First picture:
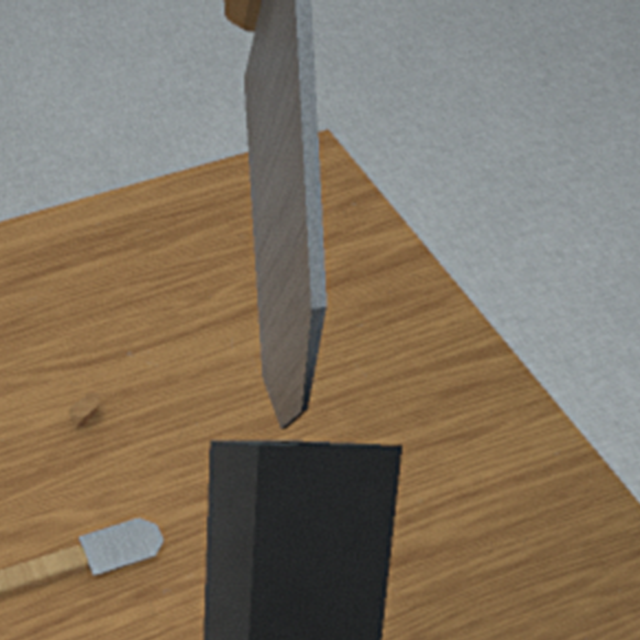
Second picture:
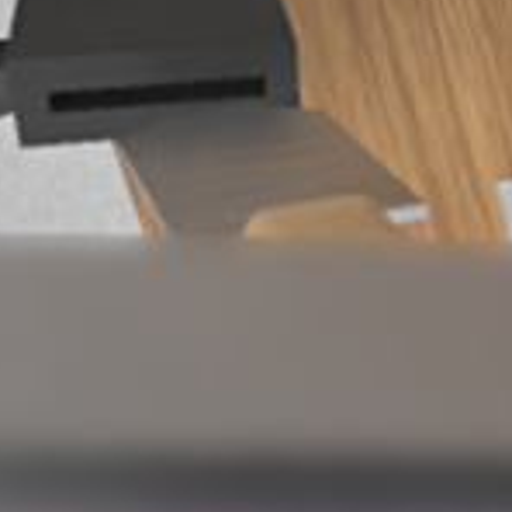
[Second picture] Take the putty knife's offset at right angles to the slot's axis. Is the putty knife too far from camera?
Yes
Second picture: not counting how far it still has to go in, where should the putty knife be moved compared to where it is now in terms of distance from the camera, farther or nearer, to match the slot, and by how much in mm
nearer, 2.3 mm
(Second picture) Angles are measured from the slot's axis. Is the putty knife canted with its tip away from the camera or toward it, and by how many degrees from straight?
Tip away from the camera, 5°
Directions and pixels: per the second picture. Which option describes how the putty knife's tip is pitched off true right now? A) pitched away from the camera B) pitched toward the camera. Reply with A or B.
A
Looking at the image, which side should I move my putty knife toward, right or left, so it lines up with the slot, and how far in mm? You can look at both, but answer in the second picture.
Left, 6.2 mm
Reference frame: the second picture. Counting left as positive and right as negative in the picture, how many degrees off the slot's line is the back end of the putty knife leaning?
-10°
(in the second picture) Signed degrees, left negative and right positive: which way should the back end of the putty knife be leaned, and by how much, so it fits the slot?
-10°
